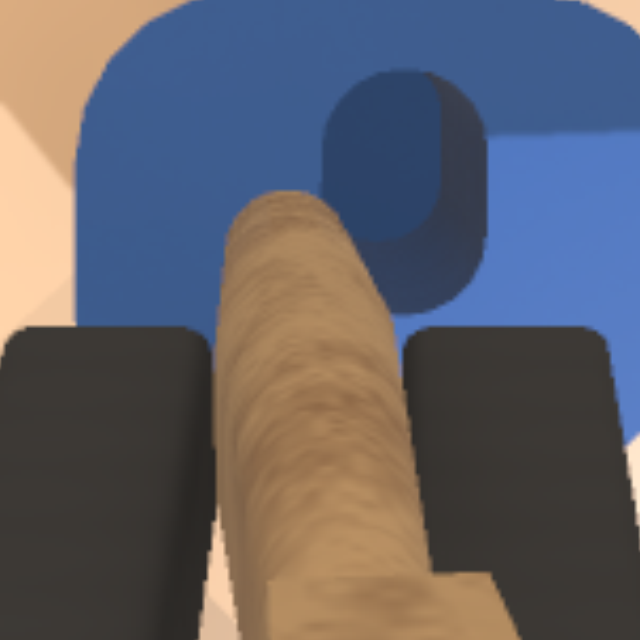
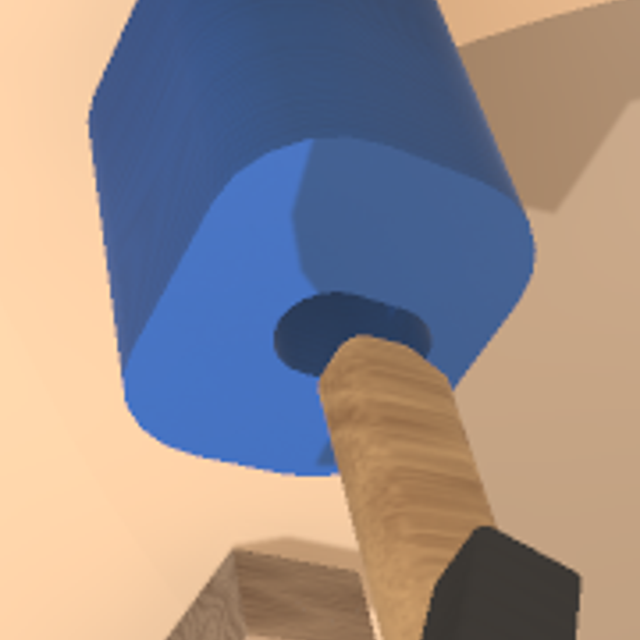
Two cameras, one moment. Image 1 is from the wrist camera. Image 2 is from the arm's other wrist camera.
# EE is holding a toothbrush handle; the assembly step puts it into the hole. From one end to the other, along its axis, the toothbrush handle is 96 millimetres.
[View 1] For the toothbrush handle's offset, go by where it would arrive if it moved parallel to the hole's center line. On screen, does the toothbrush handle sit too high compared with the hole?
No
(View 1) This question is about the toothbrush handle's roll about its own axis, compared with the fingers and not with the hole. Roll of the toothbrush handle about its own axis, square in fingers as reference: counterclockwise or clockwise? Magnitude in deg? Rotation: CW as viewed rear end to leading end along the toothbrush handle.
counterclockwise, 0.2°
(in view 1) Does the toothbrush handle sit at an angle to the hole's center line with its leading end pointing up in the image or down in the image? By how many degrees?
down, 1.5°
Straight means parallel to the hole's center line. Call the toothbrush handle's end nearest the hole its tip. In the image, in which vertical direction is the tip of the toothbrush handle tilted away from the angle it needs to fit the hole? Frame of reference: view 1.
Down
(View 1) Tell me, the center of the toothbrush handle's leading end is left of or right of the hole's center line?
left
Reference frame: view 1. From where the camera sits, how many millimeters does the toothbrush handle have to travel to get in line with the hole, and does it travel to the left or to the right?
8.1 mm, to the right
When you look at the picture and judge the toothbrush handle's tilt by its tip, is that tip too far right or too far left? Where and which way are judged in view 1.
The tip is too far left.
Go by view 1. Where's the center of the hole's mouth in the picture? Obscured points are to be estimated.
[404, 192]
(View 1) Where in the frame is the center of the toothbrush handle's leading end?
[285, 288]
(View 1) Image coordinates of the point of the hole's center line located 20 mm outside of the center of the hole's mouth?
[428, 234]
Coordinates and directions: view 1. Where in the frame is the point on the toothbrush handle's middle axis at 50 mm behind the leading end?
[324, 529]
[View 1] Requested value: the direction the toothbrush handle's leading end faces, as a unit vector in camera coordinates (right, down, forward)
[-0.10, -0.01, 1.00]
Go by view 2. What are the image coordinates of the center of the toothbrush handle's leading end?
[376, 356]
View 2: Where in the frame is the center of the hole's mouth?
[354, 341]
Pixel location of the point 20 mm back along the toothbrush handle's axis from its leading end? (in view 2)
[425, 525]
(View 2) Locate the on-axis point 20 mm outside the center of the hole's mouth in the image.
[394, 486]
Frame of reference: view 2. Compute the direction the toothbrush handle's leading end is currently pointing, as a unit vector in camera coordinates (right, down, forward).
[-0.29, -0.78, 0.55]
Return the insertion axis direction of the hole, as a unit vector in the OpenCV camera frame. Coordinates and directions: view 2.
[-0.29, -0.76, 0.58]
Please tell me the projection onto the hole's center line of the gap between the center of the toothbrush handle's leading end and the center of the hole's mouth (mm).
11.9 mm
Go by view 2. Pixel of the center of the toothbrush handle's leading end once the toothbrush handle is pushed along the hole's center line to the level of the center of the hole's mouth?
[351, 272]
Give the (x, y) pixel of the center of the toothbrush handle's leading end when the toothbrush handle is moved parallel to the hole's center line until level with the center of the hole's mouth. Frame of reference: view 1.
[286, 258]
